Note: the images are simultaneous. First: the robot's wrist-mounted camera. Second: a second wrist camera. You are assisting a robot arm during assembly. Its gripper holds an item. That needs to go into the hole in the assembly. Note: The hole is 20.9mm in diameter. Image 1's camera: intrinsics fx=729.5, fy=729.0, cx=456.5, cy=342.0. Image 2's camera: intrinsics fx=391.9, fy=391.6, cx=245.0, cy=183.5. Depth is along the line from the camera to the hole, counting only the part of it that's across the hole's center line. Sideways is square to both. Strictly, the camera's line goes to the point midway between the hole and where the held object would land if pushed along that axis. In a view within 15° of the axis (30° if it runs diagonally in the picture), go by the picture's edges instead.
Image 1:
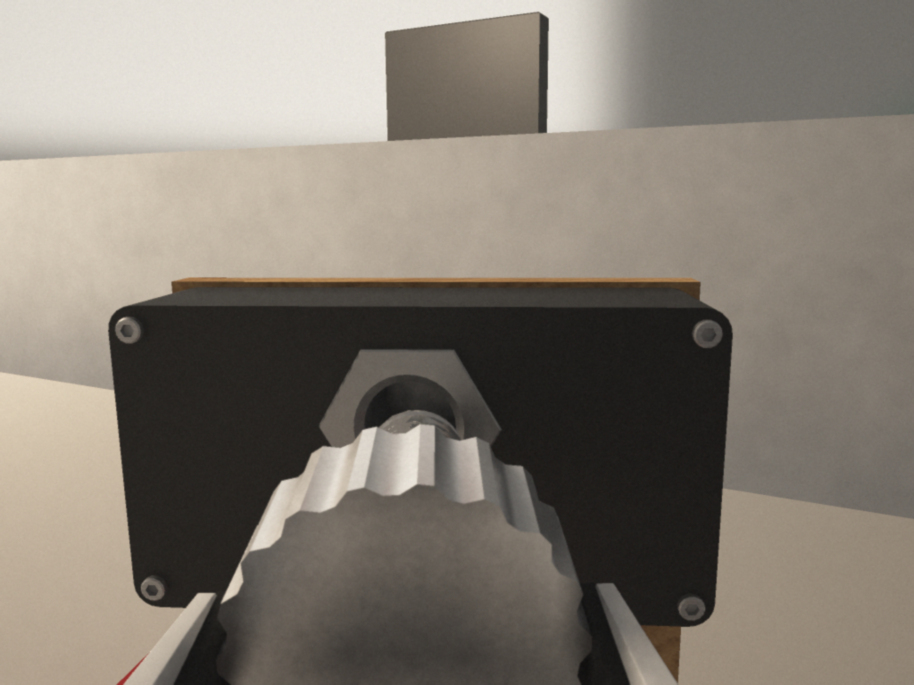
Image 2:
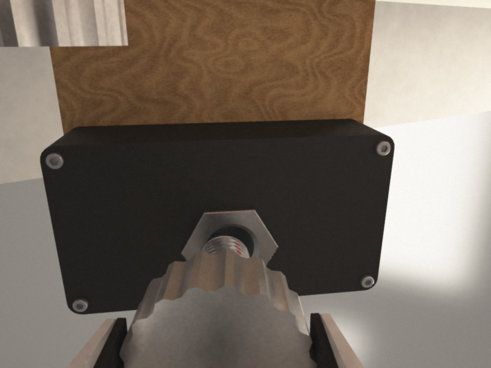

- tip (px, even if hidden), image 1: [417, 452]
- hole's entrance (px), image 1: [408, 428]
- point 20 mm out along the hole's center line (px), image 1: [393, 460]
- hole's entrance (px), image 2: [230, 250]
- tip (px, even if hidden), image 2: [224, 257]
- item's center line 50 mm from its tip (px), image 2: [220, 339]
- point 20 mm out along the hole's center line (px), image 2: [235, 277]
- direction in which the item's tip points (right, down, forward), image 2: [-0.03, -0.27, 0.96]
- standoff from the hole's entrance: 9 mm
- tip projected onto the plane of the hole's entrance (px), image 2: [222, 246]
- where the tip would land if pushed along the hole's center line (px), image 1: [422, 438]

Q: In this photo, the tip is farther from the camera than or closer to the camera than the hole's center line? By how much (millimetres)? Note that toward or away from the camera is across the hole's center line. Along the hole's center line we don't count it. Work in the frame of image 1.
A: farther, 1 mm

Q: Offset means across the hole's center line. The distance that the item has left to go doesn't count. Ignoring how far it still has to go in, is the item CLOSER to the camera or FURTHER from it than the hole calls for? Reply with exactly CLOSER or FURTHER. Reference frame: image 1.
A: FURTHER

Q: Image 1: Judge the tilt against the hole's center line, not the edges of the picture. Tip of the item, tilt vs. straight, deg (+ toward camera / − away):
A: 1.7°

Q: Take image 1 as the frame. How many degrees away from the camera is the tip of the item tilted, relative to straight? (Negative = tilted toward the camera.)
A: -1.7°

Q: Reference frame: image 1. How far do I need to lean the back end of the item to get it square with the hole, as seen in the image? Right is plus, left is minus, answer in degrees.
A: -7.3°

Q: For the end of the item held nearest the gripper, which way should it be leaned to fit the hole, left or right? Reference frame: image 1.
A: left
